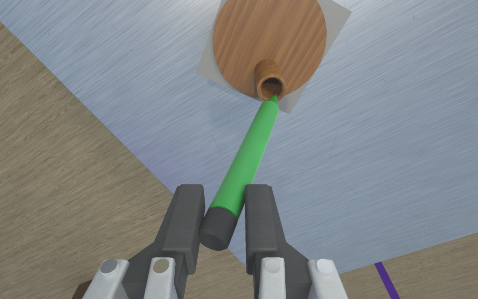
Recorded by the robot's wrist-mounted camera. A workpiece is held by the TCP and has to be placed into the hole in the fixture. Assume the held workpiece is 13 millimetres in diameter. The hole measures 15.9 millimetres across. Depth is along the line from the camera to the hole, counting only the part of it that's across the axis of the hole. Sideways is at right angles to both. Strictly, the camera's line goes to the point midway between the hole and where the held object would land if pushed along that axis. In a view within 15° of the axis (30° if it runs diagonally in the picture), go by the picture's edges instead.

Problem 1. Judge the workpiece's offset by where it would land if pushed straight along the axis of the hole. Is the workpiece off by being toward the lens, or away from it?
Away from the lens, 2.2 mm.
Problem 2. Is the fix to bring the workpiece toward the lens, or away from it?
Toward the lens, 2.2 mm.
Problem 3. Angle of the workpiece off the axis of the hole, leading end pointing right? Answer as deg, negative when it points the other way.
+19
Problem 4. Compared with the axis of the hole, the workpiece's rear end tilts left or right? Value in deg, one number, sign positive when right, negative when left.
-19
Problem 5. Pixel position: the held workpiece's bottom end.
[276, 94]
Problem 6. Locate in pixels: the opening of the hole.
[271, 89]
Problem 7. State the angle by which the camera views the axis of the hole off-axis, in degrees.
21 degrees
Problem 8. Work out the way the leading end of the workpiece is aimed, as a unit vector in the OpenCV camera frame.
[0.31, -0.62, 0.72]
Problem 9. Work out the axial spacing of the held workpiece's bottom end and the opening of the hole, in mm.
7.9 mm
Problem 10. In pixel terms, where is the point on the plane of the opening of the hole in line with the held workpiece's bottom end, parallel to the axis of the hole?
[274, 91]
